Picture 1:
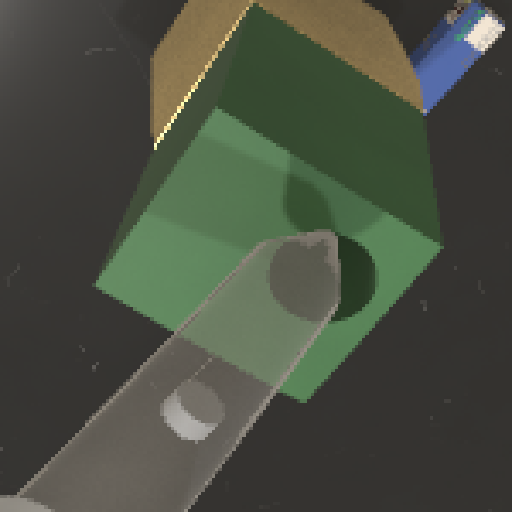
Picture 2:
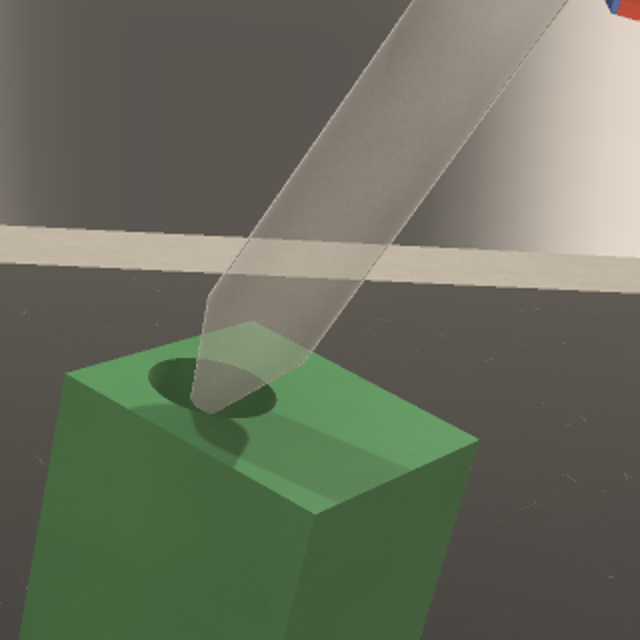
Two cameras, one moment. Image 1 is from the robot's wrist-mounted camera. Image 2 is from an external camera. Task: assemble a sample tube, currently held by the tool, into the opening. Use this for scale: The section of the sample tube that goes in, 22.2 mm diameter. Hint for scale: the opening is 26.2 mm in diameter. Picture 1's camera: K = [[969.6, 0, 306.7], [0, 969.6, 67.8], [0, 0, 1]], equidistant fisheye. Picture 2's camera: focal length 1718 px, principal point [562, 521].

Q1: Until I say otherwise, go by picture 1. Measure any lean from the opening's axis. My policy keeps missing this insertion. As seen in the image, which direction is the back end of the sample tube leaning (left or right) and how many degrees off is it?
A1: Left, 21 degrees
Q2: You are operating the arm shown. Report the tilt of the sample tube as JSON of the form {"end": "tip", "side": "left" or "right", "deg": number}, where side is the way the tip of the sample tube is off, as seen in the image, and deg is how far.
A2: {"end": "tip", "side": "right", "deg": 21}
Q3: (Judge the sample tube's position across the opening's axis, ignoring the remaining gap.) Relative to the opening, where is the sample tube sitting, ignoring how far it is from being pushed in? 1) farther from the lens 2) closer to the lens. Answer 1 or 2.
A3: 2
